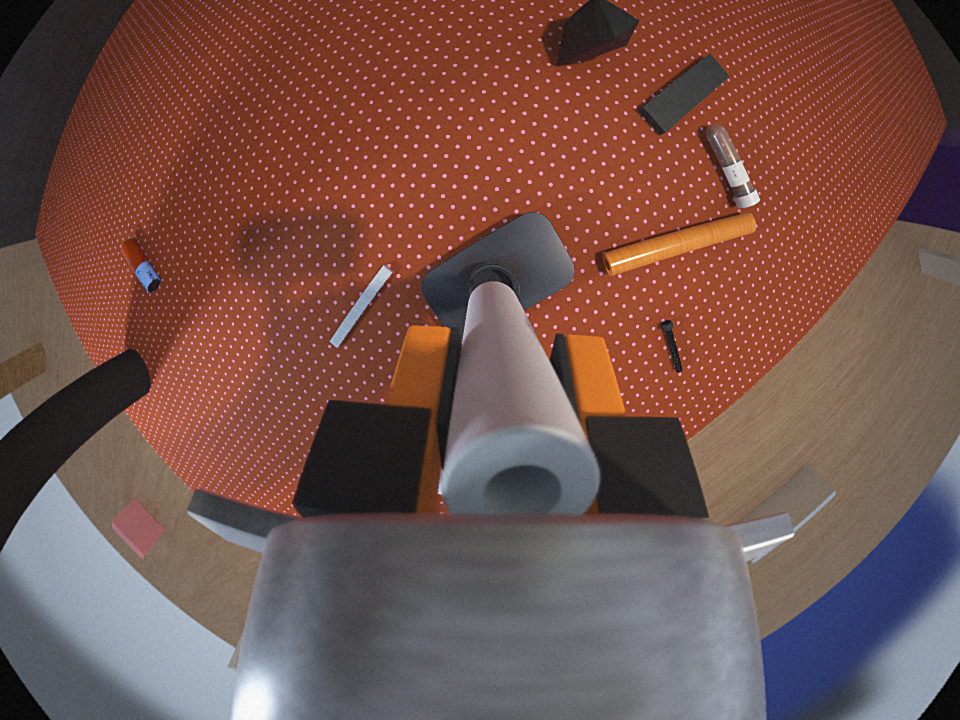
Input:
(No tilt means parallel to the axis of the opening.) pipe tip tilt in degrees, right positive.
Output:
-2
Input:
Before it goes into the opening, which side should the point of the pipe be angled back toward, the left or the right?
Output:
It should be angled back toward the right.
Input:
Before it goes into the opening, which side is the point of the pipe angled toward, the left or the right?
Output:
It's angled toward the left.
